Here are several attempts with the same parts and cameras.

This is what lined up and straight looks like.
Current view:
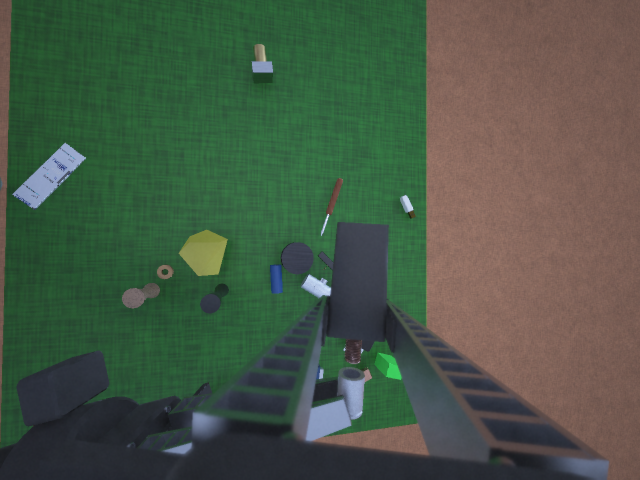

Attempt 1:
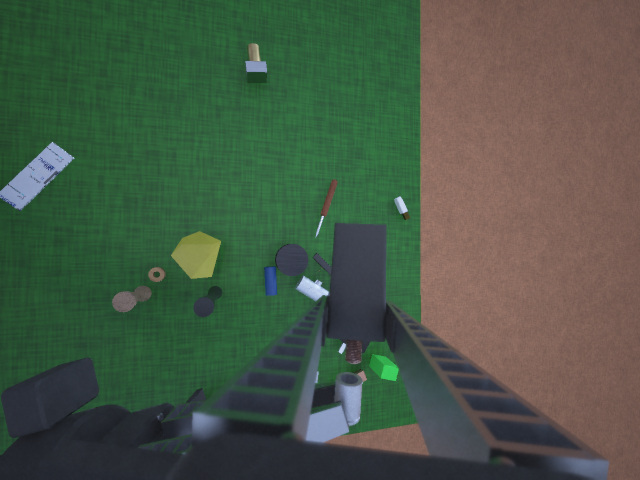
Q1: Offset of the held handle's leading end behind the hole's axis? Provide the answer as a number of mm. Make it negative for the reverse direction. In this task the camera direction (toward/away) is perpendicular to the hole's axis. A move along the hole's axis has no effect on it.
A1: 2.7
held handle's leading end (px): (353, 360)

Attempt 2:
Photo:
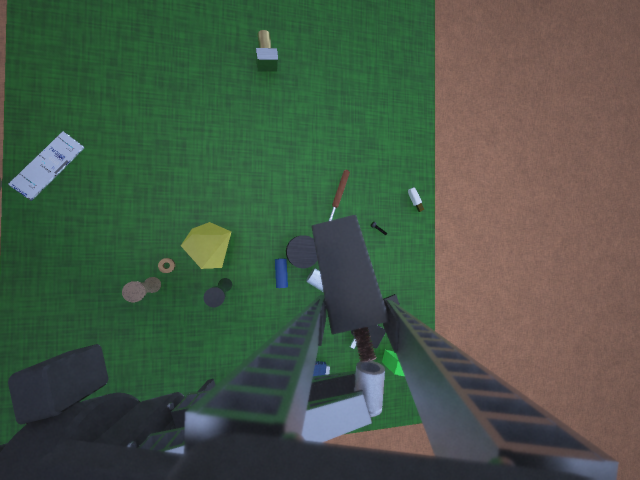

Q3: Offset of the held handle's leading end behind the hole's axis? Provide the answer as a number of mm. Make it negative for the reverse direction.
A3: 4.2
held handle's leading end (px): (368, 359)

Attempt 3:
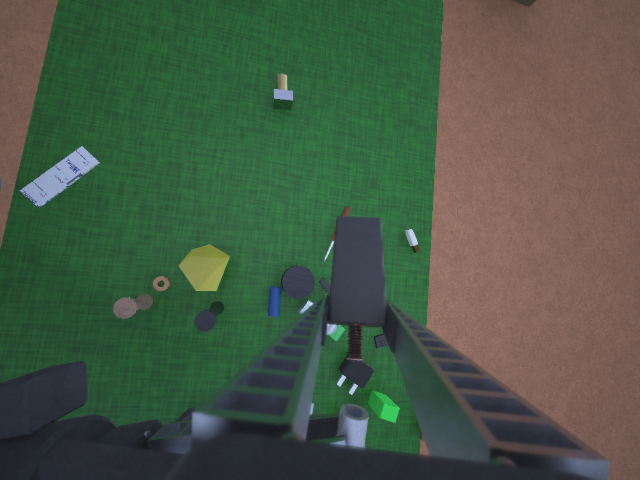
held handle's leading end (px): (354, 359)

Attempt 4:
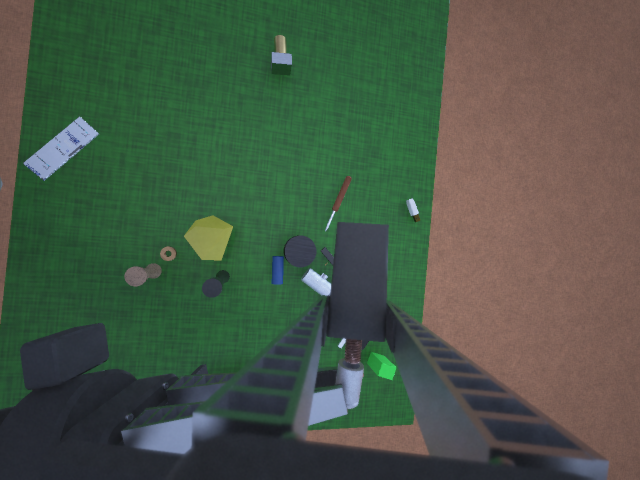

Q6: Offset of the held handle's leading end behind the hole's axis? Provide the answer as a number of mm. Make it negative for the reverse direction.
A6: -3.1
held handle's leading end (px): (352, 360)

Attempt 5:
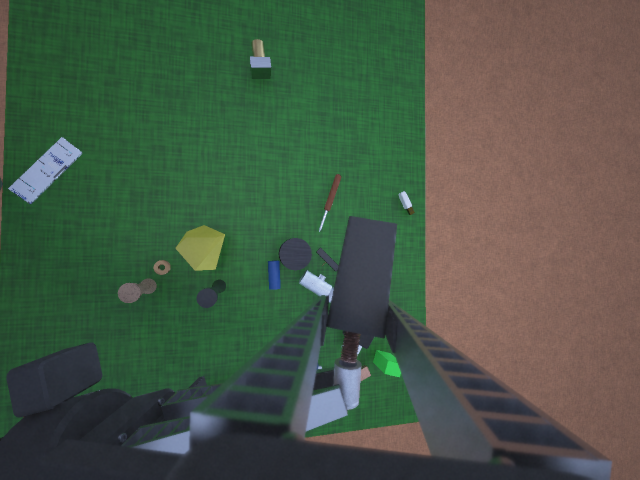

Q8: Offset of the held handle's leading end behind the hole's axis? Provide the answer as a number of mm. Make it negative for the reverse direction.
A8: -1.5
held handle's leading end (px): (348, 360)

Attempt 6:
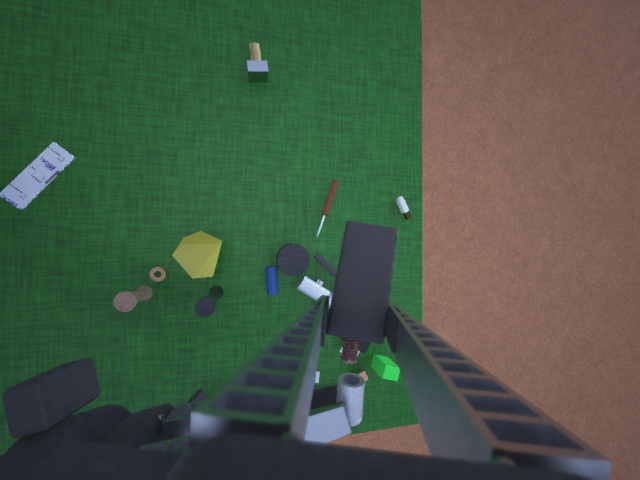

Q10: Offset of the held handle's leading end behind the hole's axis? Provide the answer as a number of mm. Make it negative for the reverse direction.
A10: 3.0
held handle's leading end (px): (348, 359)

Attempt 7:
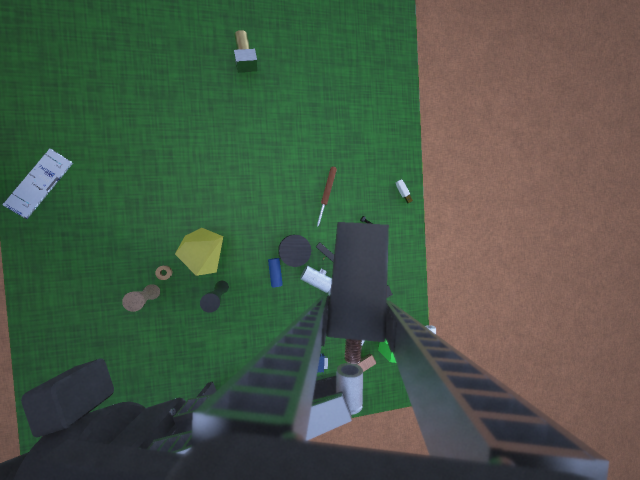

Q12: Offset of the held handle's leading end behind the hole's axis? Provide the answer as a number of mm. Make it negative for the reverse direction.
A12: -0.1
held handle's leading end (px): (352, 360)
